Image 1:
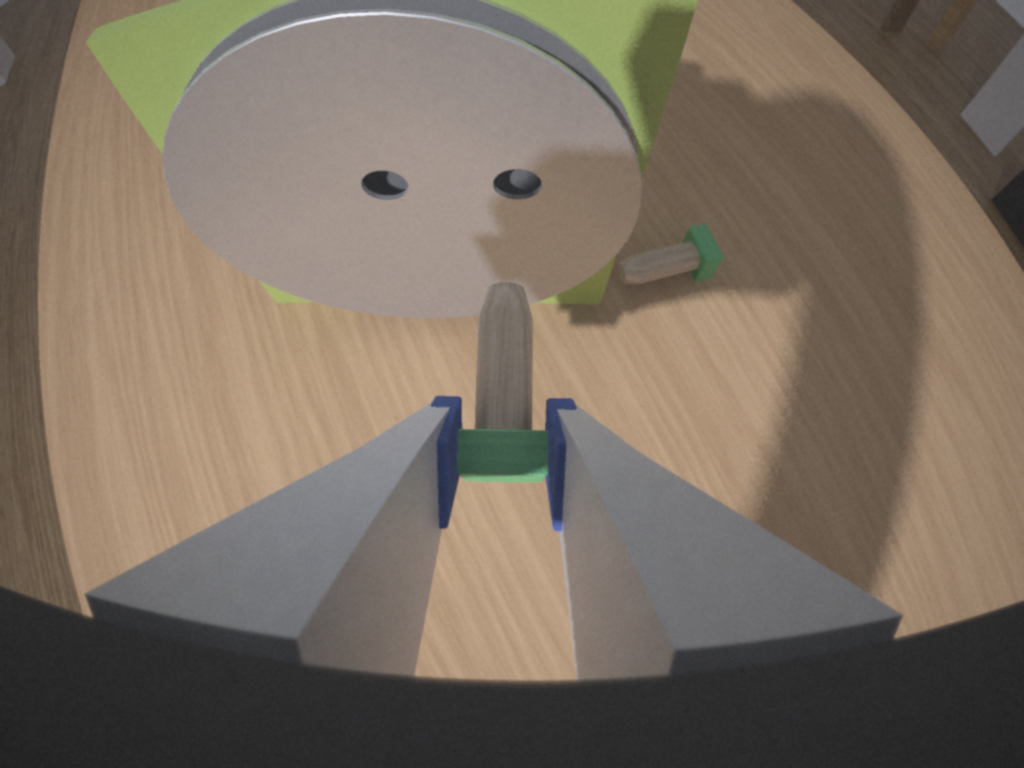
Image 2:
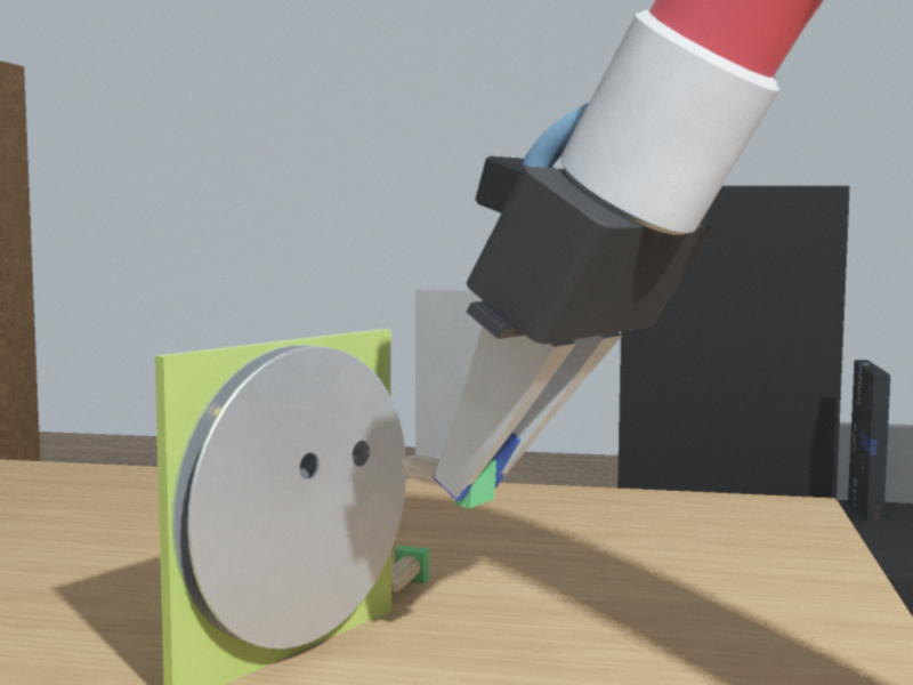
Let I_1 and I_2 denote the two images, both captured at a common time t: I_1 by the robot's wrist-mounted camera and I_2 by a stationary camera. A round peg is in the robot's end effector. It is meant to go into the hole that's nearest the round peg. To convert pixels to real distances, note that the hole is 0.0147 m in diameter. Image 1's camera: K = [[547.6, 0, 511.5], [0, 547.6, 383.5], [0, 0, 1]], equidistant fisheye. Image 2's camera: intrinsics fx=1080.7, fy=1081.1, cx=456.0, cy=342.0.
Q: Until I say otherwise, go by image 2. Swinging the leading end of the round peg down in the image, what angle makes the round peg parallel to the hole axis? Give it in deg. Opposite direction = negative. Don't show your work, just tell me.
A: 3
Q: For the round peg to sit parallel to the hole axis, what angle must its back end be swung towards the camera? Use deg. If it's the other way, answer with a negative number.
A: 1
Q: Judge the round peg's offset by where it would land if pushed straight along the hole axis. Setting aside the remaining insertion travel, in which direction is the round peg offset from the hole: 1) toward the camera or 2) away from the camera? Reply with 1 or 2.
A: 1
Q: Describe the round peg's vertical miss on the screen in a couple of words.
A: Too far down
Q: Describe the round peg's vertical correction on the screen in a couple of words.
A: Move it up
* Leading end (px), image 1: (506, 289)
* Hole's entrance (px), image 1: (517, 184)
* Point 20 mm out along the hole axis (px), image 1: (516, 239)
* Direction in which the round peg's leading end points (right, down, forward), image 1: [0.01, -0.97, 0.26]
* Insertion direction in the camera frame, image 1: [0.02, -0.95, 0.31]
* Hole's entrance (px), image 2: (361, 453)
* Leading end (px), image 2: (407, 465)
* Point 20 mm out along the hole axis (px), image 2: (388, 458)
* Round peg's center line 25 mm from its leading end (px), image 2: (444, 474)
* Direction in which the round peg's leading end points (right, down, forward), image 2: [-0.80, -0.13, 0.59]
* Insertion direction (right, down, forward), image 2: [-0.80, -0.07, 0.60]
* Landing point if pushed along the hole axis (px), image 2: (357, 456)
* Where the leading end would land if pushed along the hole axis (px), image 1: (508, 187)
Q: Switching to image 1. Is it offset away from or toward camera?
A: Away
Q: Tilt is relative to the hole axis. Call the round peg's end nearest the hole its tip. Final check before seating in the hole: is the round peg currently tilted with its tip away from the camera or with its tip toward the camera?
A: It is tilted with its tip 3° toward the camera.
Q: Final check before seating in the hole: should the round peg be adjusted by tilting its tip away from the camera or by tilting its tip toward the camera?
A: It should be adjusted by tilting its tip 3° away from the camera.
